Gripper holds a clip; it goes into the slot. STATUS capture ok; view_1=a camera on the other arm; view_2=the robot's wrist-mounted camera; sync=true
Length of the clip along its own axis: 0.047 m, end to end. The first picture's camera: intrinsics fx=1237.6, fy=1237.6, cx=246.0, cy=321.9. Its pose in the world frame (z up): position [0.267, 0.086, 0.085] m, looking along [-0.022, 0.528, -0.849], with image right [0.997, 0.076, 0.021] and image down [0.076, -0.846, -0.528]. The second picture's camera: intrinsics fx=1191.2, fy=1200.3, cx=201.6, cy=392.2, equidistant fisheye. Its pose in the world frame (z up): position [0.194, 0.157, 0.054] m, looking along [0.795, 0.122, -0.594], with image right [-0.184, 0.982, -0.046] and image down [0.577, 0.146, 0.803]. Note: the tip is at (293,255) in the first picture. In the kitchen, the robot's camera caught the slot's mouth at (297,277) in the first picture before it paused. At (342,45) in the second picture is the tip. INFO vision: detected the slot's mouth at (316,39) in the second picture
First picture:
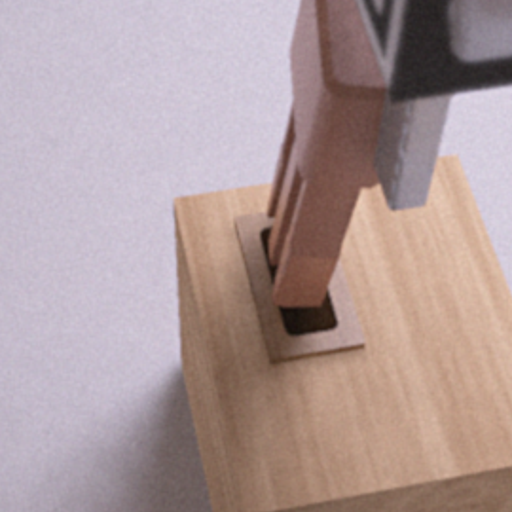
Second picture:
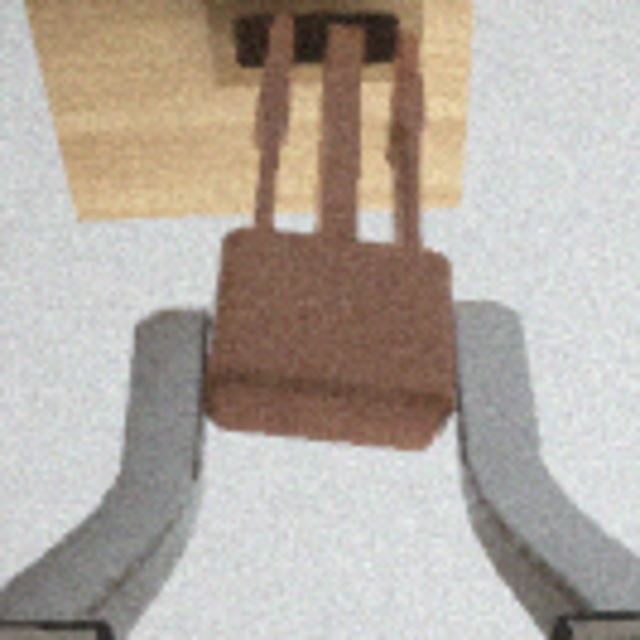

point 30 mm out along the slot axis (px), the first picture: (312,130)
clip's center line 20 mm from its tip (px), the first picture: (318,167)
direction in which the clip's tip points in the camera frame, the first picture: [-0.12, 0.49, 0.86]
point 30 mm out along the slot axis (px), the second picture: (323,235)
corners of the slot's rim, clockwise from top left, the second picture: (231,16), (398,10), (397,63), (237,69)
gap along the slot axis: 1.2 mm
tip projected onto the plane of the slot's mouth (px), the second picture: (341,38)
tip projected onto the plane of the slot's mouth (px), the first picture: (292,261)
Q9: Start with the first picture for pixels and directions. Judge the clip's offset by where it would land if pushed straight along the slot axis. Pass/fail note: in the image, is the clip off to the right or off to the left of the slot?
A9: Off to the left
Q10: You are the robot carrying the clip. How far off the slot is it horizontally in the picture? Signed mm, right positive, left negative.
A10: -0.9 mm
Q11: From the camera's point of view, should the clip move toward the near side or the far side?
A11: Toward the near side.
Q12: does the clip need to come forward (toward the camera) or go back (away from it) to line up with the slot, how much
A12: forward, 2.7 mm
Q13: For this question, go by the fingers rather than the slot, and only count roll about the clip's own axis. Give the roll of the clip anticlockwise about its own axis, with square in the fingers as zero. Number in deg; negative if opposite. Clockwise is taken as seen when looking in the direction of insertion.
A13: -9
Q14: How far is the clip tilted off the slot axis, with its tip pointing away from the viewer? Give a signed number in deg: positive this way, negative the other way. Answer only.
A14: 2
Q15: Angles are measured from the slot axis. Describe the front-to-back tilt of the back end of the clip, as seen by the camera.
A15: Leaning toward the camera
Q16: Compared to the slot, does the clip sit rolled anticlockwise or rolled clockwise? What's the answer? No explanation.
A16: clockwise
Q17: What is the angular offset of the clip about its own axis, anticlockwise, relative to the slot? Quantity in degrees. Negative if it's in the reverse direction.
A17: -9
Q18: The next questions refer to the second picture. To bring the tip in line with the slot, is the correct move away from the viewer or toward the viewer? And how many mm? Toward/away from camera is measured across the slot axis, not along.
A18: 0.0 mm
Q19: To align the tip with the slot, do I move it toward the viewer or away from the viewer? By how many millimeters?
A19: 0.0 mm
